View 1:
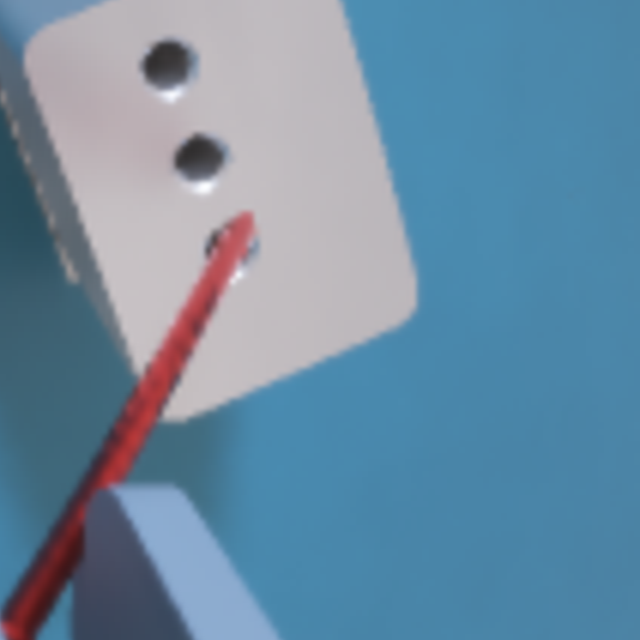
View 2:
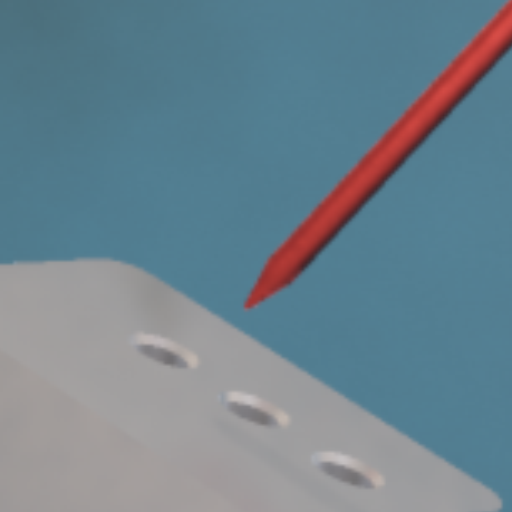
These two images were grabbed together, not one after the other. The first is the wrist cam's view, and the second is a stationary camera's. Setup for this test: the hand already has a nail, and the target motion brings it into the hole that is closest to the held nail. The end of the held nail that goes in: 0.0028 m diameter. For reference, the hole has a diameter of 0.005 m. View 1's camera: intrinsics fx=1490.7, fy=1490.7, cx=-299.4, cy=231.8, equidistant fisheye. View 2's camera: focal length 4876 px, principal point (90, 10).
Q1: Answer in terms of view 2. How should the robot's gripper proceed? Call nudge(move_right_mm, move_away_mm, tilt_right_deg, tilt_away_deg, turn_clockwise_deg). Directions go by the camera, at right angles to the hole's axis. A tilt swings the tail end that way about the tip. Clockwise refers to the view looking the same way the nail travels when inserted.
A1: nudge(3.6, -0.5, -22, -22, 0)
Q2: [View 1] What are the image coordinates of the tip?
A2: (250, 211)
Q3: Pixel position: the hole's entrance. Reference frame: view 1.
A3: (201, 162)
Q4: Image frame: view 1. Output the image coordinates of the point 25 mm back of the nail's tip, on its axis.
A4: (188, 328)
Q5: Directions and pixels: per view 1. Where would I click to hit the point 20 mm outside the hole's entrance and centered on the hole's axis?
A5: (268, 235)
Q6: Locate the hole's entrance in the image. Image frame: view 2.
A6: (254, 409)
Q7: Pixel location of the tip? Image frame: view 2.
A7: (245, 308)
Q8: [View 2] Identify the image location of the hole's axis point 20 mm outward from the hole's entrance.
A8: (337, 192)
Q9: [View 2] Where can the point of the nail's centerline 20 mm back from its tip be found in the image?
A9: (409, 132)
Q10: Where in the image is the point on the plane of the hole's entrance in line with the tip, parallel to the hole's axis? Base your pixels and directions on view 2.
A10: (213, 391)
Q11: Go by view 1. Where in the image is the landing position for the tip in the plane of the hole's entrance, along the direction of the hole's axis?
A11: (225, 184)
